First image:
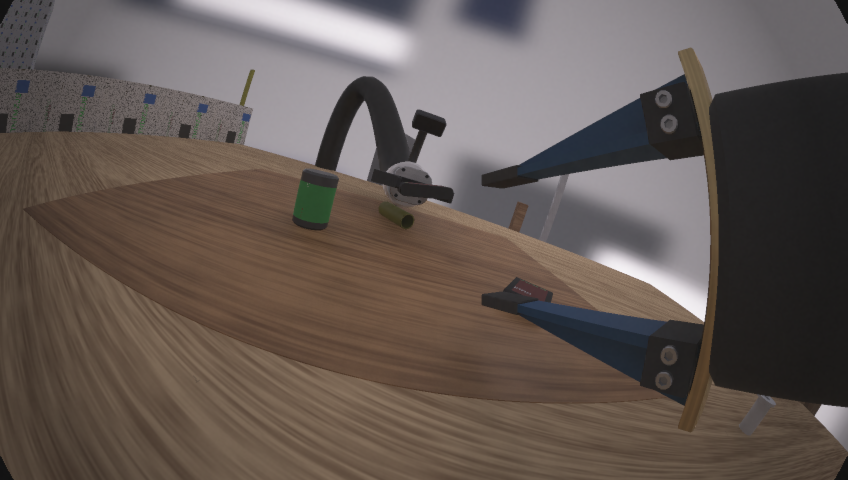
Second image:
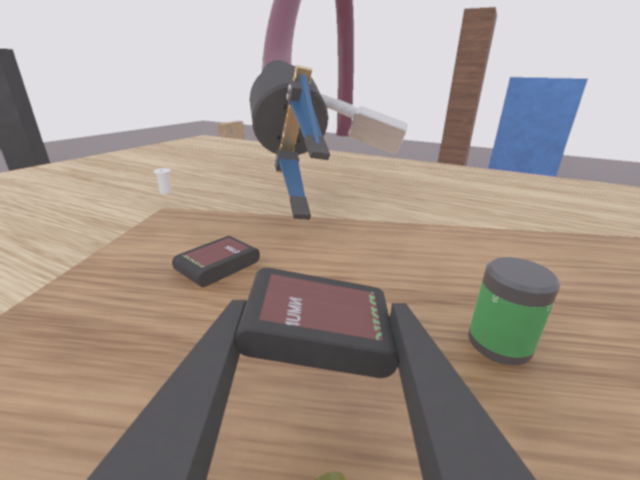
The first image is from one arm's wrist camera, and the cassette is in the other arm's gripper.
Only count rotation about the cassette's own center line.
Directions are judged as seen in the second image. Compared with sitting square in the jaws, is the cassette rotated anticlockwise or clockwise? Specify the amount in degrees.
11° clockwise

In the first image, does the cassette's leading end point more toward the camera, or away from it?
Toward

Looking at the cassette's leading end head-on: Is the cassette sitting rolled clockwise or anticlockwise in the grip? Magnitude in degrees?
11° anticlockwise

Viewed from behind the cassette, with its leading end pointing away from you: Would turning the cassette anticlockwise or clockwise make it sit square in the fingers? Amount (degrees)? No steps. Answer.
11° anticlockwise
